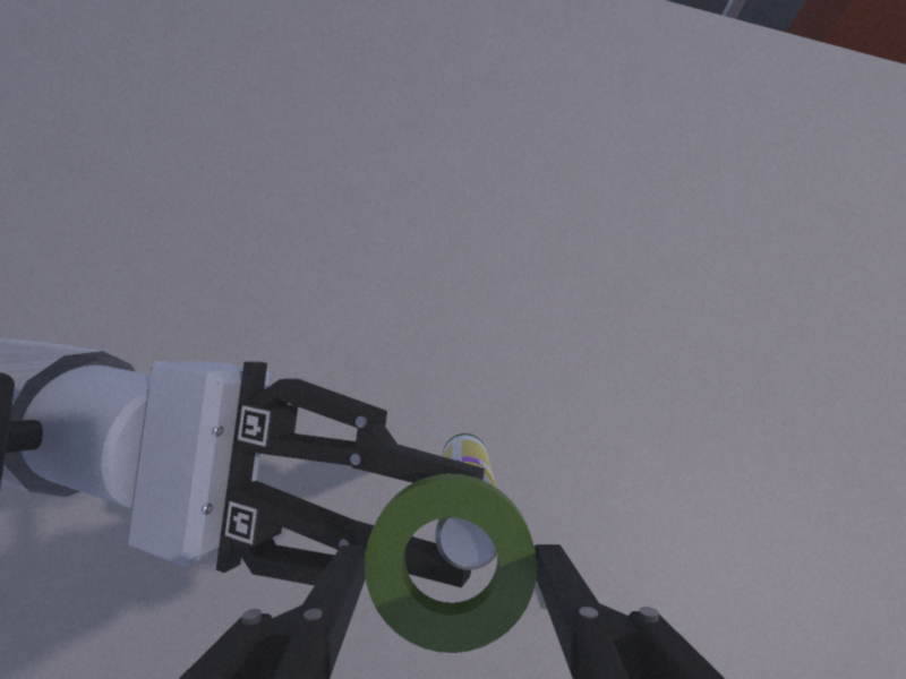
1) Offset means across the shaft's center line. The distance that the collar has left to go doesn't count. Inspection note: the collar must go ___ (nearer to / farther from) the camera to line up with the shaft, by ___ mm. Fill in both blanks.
Nearer to, 5.8 mm
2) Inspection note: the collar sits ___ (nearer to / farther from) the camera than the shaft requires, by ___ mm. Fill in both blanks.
Farther from, 5.8 mm
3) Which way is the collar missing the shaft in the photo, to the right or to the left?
It's missing it to the left.
